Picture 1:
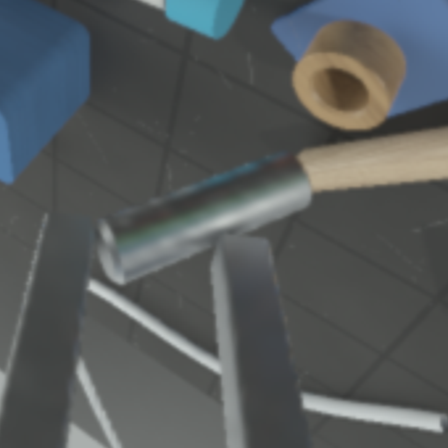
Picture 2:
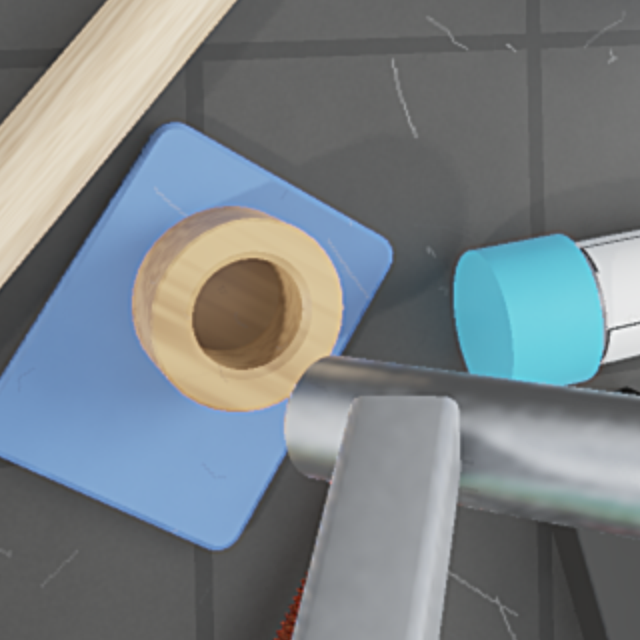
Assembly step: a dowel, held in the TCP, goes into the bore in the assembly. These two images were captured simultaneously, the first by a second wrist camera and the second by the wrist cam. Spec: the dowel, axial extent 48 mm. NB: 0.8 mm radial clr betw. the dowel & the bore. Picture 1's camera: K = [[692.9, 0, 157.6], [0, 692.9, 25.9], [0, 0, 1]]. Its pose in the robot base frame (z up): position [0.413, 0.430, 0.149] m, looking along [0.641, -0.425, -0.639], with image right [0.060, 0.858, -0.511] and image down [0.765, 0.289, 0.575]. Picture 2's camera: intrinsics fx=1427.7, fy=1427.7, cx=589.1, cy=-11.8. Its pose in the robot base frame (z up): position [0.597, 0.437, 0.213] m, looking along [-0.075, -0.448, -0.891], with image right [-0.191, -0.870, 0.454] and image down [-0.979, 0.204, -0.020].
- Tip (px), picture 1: [297, 177]
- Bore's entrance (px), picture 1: [339, 93]
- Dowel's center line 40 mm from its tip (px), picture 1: [138, 239]
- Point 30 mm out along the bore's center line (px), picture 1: [296, 173]
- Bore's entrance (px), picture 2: [250, 315]
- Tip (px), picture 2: [315, 414]
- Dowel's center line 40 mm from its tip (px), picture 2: [620, 463]
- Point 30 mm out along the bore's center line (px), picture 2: [311, 361]
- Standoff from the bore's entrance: 34.6 mm
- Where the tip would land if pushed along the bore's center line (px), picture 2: [244, 352]
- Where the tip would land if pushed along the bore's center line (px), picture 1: [348, 82]
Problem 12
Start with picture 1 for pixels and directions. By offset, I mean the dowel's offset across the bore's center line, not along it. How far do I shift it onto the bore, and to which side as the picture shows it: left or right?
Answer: 0.7 mm to the left
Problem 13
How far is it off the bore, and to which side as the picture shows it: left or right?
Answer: 0.7 mm to the right
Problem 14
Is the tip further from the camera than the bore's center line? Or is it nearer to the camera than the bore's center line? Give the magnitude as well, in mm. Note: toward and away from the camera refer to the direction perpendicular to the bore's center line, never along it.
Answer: Nearer, 5.0 mm
